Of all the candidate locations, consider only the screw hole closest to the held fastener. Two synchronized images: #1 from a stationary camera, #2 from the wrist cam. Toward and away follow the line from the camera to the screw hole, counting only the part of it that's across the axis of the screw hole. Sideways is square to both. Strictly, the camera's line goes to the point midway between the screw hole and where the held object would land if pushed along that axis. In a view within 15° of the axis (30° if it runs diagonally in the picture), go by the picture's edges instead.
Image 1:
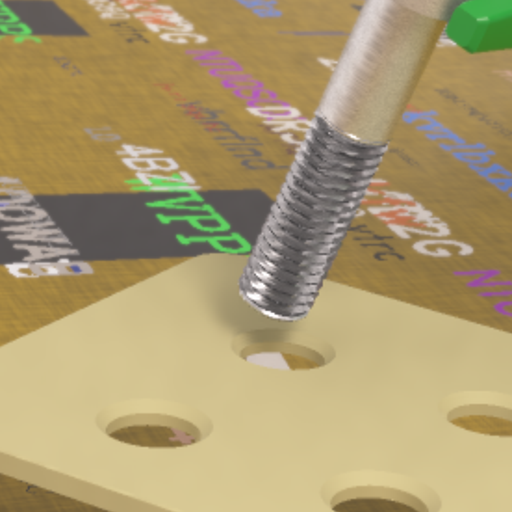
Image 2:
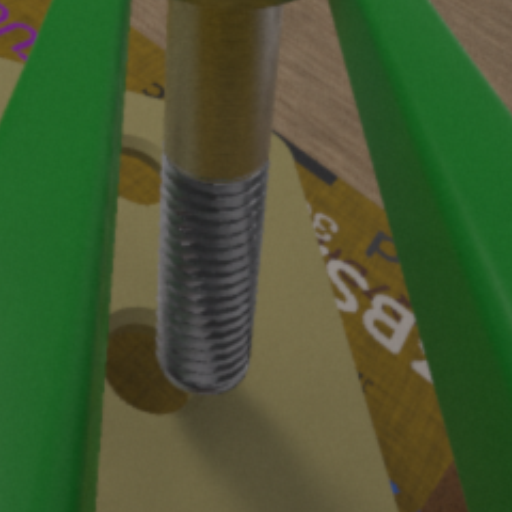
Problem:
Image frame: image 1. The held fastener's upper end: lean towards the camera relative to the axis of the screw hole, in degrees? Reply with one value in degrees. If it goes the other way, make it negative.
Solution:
11
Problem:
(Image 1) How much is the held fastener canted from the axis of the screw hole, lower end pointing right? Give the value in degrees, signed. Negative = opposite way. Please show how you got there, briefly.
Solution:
Lower end at (272, 299)
50 mm back along its center line: (367, 95)
If it were straight, that would be at (296, 59)
The difference has a component of 74.0 px right
At about 5.21 px/mm, that's 74.0 / 5.21 = 14.2 mm
Its upper end leans asin(14.2 / 50) = 16° that way, so its lower end points left
So: -16
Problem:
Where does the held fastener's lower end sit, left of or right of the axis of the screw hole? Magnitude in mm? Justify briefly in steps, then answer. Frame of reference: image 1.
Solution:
Lower end at (272, 299), screw hole at (283, 348)
Gap along the axis ≈ 8.0 mm
Pushed straight in, it lands at (269, 336)
Its miss has a component of 15.3 px left
Scale that way ≈ 4.94 px/mm
Offset = 15.3 / 4.94 = 3.1 mm
So: left, 3.1 mm
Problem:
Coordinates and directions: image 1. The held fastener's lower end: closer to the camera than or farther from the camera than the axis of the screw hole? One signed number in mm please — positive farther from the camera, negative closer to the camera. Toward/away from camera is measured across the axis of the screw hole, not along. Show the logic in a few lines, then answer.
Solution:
Image 1: lower end at (272, 299), screw hole at (283, 348)
Image 2: lower end at (202, 355), screw hole at (152, 359)
Let g be the gap along the axis, d the offset away from image 1's camera, and s the offset to the right in image 1
s ≈ -3.1 mm
In image 1 it looks 9.8 mm out along the axis: 0.93 g + 0.38 d = 9.8
In image 2 it looks 6.9 mm across the axis (right is positive): 0.84 d - 0.54 s = 6.9
Solving: g = 8.0 mm, d = 6.2 mm
So: 6.2
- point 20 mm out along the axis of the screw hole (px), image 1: (292, 255)
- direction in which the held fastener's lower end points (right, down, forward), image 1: [-0.41, 0.77, 0.49]
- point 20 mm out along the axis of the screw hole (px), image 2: (196, 281)
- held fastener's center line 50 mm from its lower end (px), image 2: (218, 112)
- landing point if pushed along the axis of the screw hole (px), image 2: (184, 386)
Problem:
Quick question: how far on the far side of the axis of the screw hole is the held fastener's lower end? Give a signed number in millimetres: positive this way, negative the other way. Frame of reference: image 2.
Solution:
-0.6
